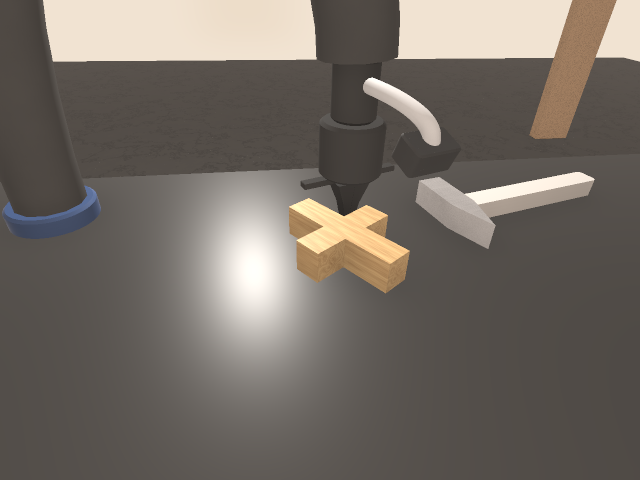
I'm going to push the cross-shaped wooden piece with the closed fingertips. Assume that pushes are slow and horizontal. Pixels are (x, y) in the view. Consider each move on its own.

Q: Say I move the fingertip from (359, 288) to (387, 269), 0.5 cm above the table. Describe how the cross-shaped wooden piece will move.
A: It slides, and turns counterclockwise by about 25° (seen from above).

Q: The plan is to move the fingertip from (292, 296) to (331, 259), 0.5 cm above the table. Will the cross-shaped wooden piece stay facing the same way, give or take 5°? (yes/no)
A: yes

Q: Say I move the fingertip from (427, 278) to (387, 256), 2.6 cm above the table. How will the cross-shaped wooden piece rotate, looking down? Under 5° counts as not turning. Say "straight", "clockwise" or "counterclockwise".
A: straight

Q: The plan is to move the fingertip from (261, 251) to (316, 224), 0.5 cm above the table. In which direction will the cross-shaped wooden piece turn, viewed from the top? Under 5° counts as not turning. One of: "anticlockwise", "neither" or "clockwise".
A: clockwise

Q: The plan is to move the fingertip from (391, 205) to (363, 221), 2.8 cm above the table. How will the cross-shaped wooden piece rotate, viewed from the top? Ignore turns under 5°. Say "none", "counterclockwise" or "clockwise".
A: none

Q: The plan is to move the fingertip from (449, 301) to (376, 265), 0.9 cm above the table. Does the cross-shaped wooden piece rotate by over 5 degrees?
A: No.

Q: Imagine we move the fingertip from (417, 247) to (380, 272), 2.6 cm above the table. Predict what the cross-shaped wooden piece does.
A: It slides, and turns clockwise by about 30° (seen from above).

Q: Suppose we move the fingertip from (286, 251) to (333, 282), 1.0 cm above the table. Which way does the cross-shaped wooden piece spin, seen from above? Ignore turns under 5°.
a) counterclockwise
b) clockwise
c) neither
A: a

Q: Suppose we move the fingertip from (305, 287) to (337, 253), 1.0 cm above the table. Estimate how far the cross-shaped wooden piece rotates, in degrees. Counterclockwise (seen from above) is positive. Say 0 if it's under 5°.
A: 0

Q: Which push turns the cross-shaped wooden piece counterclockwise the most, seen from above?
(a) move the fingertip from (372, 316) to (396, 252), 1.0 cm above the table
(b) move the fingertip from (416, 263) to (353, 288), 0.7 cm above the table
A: (a)
